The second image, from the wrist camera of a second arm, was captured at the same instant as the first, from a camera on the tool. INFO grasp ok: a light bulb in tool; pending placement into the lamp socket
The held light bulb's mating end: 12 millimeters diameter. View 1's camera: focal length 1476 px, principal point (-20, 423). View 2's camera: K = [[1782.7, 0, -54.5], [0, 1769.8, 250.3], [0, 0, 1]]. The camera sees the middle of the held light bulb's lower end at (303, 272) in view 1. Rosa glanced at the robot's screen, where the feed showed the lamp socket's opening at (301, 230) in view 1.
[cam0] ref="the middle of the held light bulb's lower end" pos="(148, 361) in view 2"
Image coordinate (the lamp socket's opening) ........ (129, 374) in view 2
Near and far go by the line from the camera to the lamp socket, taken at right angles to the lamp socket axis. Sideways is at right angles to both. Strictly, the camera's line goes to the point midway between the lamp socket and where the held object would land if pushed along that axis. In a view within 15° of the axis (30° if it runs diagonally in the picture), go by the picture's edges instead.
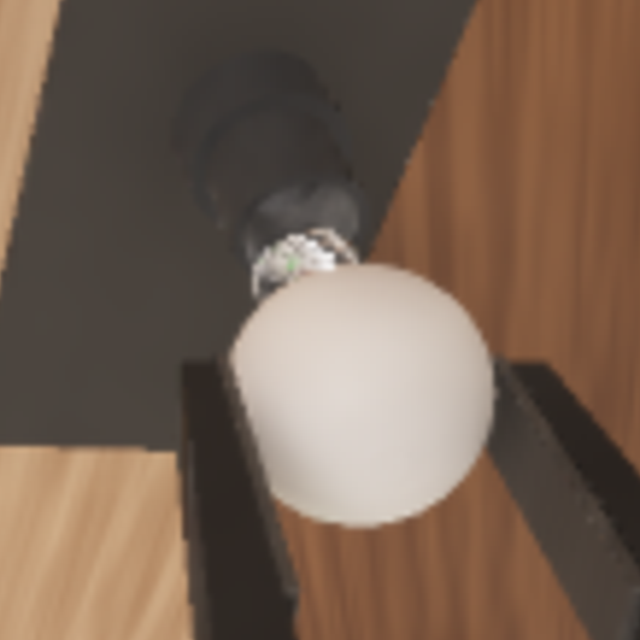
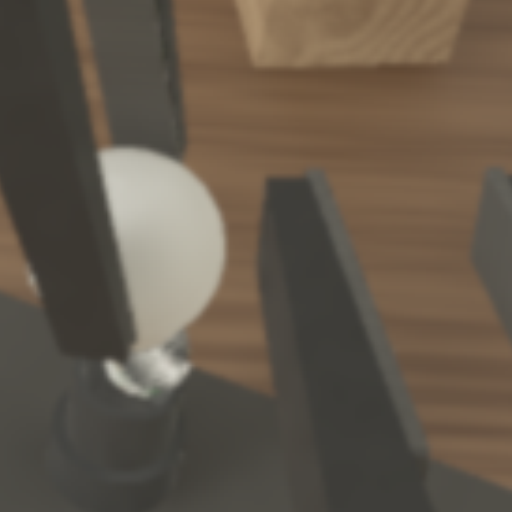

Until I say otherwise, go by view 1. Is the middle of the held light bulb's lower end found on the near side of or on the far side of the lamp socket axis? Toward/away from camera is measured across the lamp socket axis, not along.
Far side
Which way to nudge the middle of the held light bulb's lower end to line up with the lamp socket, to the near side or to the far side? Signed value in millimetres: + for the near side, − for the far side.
1.8
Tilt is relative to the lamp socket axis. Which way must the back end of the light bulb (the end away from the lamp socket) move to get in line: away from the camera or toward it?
Away from the camera
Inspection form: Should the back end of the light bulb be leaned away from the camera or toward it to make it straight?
The back end should be leaned 14° away from the camera.
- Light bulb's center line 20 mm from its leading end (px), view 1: (341, 359)
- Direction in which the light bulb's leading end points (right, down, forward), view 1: [0.00, -0.53, 0.85]
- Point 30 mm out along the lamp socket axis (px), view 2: (155, 236)
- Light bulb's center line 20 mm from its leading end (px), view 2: (130, 278)
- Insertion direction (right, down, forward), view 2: [-0.03, 0.65, 0.76]
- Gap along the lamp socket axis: 4.7 mm
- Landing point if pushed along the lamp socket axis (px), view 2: (144, 381)
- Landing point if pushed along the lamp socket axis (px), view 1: (292, 247)
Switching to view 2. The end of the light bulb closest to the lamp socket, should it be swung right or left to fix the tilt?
It should be swung left.
